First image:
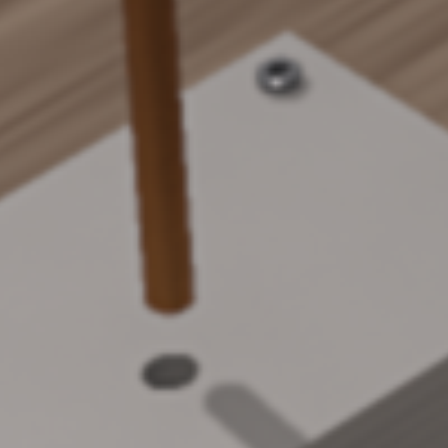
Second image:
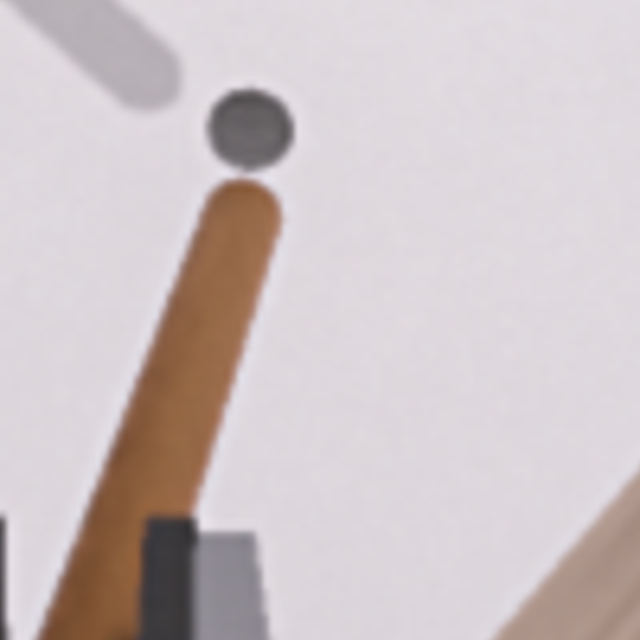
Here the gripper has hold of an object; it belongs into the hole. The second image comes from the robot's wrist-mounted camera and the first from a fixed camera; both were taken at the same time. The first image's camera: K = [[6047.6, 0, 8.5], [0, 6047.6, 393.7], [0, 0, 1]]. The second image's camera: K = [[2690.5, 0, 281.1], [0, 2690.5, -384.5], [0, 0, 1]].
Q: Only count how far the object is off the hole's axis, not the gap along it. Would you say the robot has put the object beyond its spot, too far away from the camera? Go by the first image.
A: Yes
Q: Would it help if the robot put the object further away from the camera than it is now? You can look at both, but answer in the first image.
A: No
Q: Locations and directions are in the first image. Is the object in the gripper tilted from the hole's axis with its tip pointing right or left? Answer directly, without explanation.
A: left
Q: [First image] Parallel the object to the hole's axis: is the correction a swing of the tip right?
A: yes
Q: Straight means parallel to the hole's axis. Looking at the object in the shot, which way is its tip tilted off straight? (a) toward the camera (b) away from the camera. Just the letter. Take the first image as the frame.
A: b
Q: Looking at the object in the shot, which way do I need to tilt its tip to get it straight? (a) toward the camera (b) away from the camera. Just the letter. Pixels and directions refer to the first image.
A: a
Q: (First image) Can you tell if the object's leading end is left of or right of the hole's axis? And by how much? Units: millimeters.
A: right, 1.0 mm
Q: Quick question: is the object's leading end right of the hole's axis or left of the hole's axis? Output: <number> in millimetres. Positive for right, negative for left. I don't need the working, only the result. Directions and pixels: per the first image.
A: 1.0
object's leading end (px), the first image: (170, 302)
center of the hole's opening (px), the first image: (170, 371)
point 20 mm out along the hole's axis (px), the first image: (141, 196)
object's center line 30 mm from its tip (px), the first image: (151, 40)
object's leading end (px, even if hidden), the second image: (243, 212)
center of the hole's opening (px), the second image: (250, 130)
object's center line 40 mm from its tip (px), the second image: (119, 573)
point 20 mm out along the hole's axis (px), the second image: (231, 277)
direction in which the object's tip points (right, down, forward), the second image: [0.12, -0.17, 0.98]
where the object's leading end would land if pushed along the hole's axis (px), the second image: (248, 171)
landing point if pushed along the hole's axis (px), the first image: (178, 353)
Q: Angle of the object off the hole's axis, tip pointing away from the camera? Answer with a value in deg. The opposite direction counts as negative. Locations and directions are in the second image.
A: 1.0
